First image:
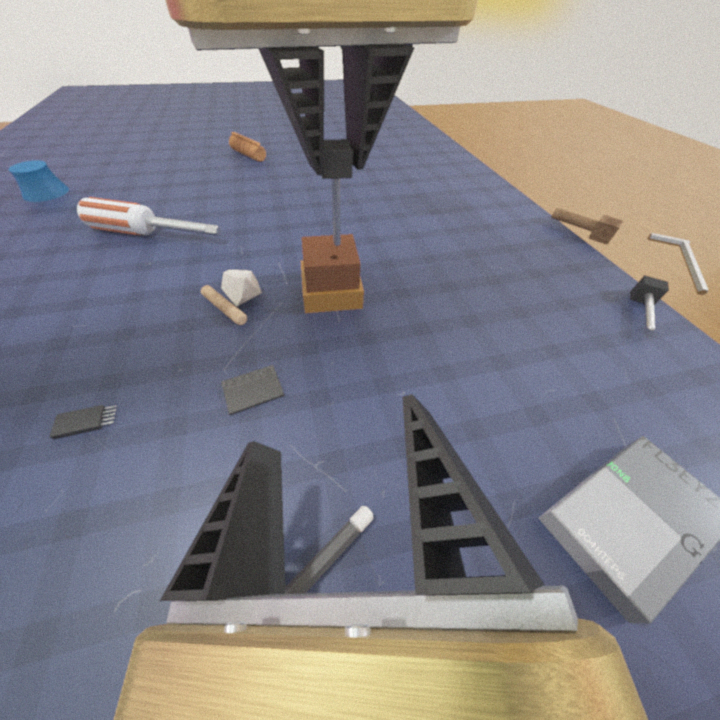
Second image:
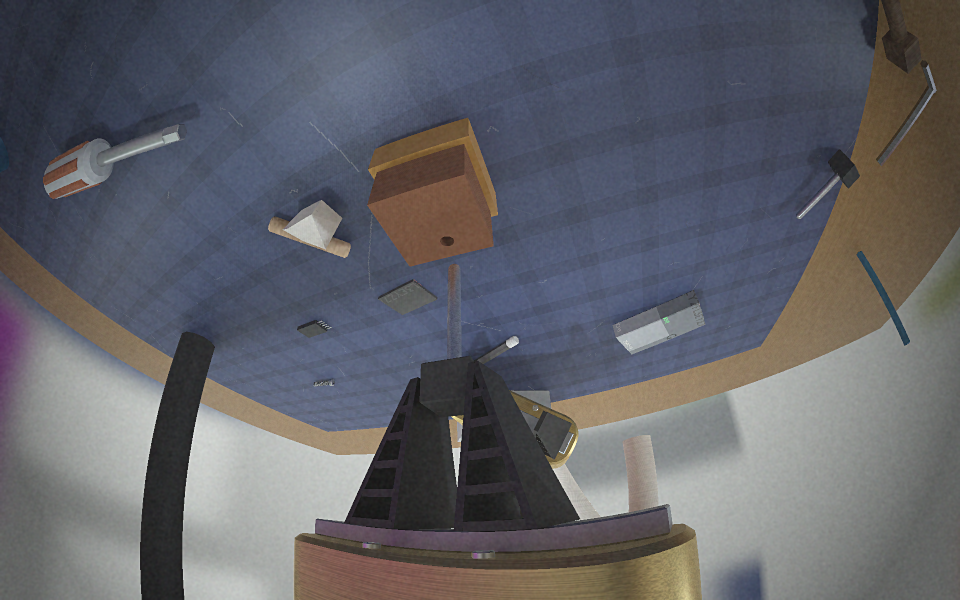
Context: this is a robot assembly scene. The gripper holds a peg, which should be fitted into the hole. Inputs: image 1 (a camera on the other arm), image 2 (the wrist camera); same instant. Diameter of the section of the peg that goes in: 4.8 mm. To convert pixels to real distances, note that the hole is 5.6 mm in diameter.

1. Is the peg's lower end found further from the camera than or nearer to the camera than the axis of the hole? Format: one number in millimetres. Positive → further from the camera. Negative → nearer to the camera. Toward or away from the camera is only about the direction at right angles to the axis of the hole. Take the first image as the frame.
-3

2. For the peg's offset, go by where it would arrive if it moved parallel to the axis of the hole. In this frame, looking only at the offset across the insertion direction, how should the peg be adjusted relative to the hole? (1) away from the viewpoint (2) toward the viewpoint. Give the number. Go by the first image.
1

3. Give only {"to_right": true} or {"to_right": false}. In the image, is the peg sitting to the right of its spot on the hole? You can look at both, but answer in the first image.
{"to_right": true}
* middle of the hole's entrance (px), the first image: (334, 257)
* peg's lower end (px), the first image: (337, 245)
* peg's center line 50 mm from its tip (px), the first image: (335, 158)
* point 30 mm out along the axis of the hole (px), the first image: (332, 213)
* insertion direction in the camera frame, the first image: [-0.02, 0.63, 0.78]
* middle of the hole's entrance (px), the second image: (447, 241)
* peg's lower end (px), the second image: (454, 265)
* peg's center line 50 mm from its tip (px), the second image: (454, 389)
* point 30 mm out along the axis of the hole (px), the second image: (445, 303)
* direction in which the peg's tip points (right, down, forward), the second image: [-0.04, -0.82, 0.58]
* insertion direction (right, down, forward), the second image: [-0.04, -0.82, 0.58]
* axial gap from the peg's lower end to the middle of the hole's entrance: 10 mm
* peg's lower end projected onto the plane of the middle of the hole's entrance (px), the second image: (454, 245)
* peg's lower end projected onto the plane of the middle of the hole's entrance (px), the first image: (337, 259)
